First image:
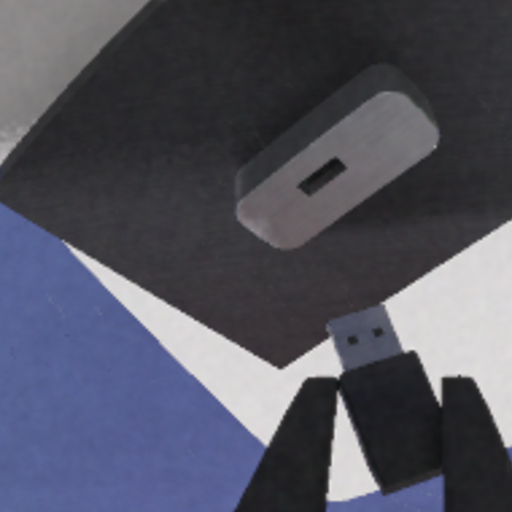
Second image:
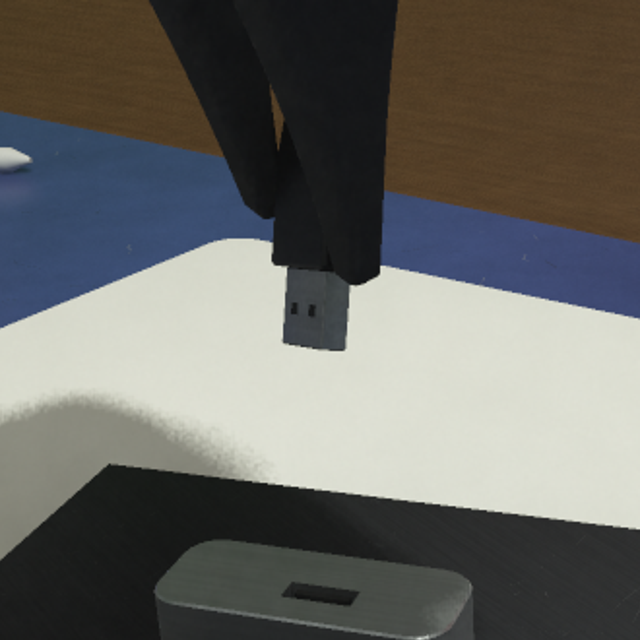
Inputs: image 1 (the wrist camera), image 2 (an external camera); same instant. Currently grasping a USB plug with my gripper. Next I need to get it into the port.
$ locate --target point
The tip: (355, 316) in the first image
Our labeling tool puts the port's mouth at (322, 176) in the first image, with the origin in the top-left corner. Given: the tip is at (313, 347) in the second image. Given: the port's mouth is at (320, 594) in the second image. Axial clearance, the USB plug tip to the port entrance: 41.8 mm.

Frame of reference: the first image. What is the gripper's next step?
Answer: Tilt the USB plug's rear end 11° left and 17° to the near side, pivoting on its tip. Roll it 37° counterclockwise, as seen from its rear end. Move the USB plug 0.2 cm left and 0.4 cm to the near side. Then guide it straight in.
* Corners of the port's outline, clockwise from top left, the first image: (296, 186), (335, 156), (348, 167), (309, 196)
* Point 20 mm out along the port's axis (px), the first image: (330, 232)
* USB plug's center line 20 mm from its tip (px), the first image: (390, 405)
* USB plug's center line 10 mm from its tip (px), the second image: (317, 282)
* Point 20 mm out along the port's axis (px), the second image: (311, 485)
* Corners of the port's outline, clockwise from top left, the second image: (291, 581), (360, 591), (350, 606), (280, 596)
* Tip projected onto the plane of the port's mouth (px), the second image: (331, 580)
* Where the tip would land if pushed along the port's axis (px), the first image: (334, 187)
